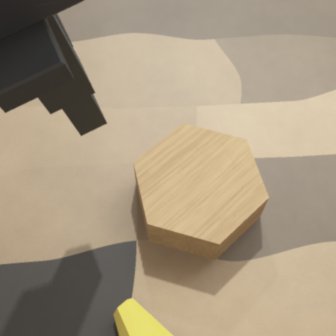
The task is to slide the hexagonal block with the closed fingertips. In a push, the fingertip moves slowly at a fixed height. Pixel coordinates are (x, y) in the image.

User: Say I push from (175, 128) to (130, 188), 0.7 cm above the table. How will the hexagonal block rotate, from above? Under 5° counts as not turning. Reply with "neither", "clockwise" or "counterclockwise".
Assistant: counterclockwise

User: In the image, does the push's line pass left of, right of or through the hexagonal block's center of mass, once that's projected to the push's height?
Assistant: Left of it

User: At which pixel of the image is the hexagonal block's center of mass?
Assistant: (198, 189)

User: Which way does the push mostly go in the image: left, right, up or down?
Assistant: down
